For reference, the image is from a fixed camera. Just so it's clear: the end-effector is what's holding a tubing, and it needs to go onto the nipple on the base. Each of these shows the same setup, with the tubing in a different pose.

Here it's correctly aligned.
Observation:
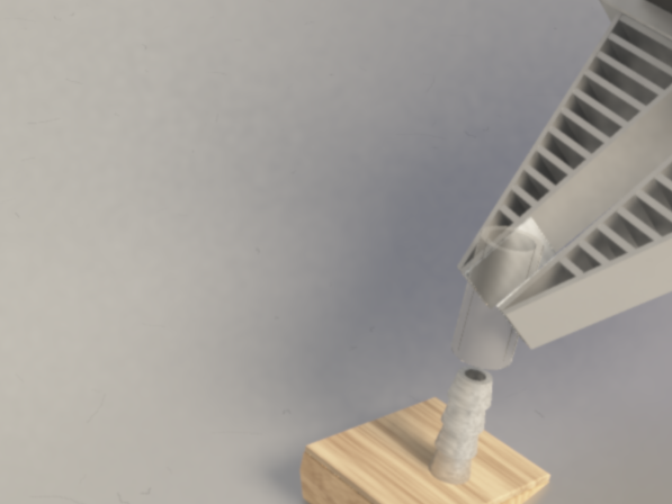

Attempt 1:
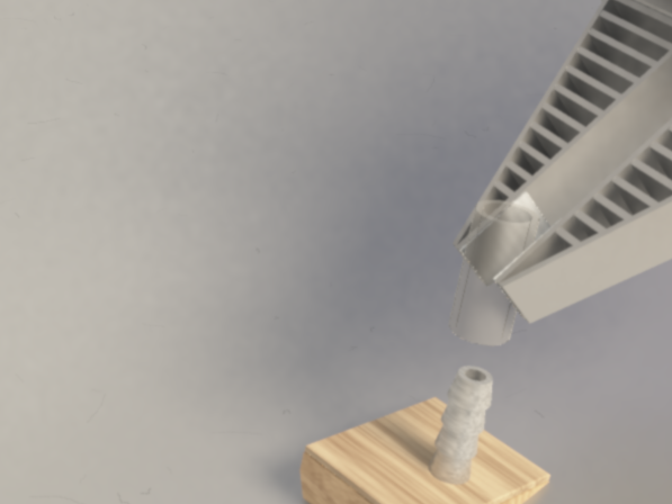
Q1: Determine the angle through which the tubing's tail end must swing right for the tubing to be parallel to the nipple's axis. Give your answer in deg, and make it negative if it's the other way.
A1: 1
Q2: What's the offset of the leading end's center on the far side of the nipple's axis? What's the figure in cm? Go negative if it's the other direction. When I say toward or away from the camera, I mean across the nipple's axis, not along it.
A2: -0.14
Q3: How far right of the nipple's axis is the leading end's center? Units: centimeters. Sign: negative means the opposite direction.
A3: -0.18
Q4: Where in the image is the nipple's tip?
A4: [475, 375]
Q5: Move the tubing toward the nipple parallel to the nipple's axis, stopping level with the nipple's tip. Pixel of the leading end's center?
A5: [467, 375]

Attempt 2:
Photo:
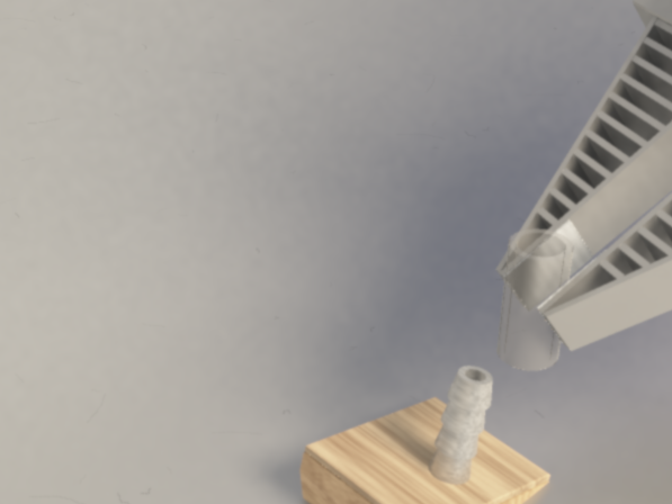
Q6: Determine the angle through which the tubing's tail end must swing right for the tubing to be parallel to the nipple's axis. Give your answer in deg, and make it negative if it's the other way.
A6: 8
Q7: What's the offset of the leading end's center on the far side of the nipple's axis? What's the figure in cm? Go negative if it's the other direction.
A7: 0.66
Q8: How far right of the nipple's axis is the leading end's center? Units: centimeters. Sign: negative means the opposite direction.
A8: 1.04
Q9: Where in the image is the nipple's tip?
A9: [475, 375]
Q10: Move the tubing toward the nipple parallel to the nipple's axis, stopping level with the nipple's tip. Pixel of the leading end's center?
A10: [521, 374]

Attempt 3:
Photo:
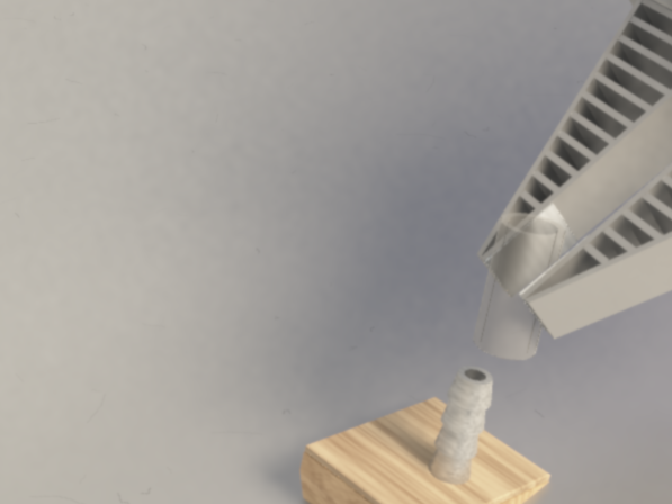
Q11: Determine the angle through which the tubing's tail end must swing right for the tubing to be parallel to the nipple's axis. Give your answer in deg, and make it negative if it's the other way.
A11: 2
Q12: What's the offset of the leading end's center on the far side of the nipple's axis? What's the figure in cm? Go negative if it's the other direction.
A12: -0.50
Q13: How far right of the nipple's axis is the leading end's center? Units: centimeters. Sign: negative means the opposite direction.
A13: 0.46
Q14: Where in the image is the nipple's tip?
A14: [475, 375]
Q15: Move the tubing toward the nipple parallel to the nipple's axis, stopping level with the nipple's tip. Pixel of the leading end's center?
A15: [491, 390]

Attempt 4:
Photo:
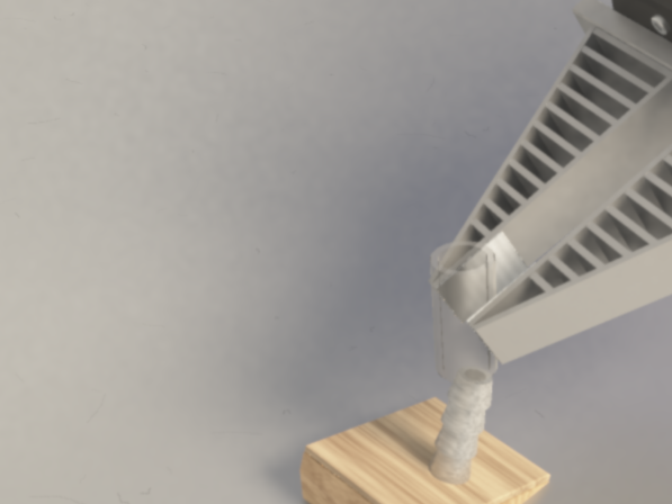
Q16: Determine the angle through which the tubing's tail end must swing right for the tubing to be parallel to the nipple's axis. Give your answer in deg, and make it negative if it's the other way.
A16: 13
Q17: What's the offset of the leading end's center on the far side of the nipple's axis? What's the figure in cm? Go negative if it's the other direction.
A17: -0.20
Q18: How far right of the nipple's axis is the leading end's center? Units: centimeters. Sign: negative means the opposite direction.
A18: -0.25
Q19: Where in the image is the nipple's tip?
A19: [475, 375]
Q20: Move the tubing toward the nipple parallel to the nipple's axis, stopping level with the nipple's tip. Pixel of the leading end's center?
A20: [463, 376]
